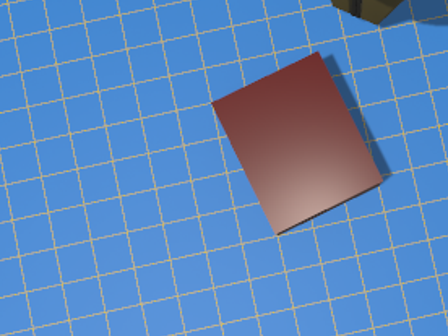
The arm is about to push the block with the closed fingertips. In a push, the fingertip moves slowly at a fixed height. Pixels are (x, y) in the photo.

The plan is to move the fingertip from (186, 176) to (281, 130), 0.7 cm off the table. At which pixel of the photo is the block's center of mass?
(298, 146)

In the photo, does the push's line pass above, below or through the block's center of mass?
Above it

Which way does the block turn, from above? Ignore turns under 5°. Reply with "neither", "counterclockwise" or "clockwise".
clockwise
